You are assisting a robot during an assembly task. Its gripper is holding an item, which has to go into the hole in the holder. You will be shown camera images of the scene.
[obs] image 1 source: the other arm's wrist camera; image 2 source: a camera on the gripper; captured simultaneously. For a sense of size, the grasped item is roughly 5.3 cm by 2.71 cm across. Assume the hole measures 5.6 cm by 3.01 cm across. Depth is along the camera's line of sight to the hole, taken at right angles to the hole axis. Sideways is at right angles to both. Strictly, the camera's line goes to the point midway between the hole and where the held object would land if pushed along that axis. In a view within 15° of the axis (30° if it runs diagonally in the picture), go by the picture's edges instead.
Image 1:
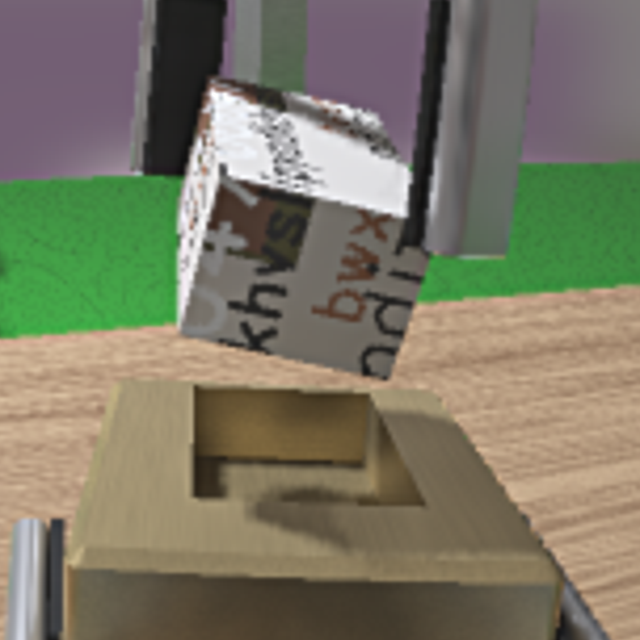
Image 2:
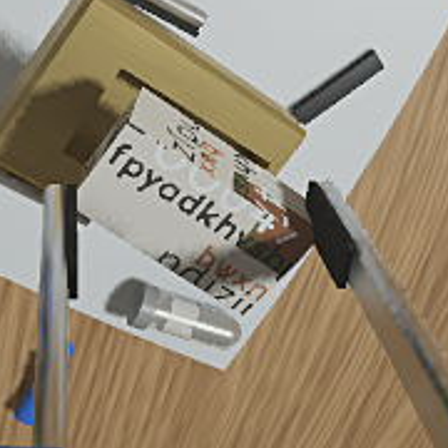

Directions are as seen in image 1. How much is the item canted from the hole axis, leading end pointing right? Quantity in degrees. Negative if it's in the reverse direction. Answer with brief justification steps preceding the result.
Leading end at x=271, y=276
20 mm back along its center line: x=307, y=146
If it were straight, that would be at x=277, y=137
The difference has a component of 30.6 px right
At about 7.17 px/mm, that's 30.6 / 7.17 = 4.3 mm
Its back end leans asin(4.3 / 20) = 12° that way, so its leading end points left
Answer: -12
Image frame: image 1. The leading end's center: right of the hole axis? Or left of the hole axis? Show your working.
Leading end at x=271, y=276, hole at x=294, y=437
Gap along the axis ≈ 24.0 mm
Pushed straight in, it lands at x=262, y=436
Its miss has a component of 32.0 px left
Scale that way ≈ 6.75 px/mm
Offset = 32.0 / 6.75 = 4.7 mm
Answer: left
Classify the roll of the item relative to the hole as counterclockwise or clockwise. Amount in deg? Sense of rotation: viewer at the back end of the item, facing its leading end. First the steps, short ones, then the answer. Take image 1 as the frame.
Across its leading end, its midline runs from x=179, y=256 to x=361, y=297
Matched to the hole, that would run from x=179, y=255 to x=361, y=298
So it's rolled about 2° counterclockwise
Answer: 2° counterclockwise
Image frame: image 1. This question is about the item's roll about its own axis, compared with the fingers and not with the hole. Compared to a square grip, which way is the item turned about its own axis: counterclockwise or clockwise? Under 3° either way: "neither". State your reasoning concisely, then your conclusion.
Across its leading end, its midline runs from x=179, y=256 to x=361, y=297
Square in the fingers, that would run from x=192, y=278 to x=342, y=275
So it's rolled about 31° clockwise
Answer: clockwise
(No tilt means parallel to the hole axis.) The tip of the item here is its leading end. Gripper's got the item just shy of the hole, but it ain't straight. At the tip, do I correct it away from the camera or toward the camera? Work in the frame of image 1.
Toward
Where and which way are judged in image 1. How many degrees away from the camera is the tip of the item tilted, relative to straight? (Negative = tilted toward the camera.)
12°
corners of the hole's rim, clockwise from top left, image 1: x=193, y=385, x=368, y=392, x=427, y=507, x=191, y=498
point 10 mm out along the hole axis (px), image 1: x=298, y=372
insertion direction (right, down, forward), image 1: [-0.02, 0.97, 0.23]
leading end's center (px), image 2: x=197, y=182
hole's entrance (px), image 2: x=169, y=158
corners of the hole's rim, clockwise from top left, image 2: x=121, y=67, x=270, y=163, x=211, y=238, x=61, y=151
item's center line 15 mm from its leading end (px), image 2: x=192, y=212
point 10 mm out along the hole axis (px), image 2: x=176, y=173
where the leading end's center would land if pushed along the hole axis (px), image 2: x=179, y=145
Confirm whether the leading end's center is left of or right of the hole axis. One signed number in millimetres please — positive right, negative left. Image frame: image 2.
4.1
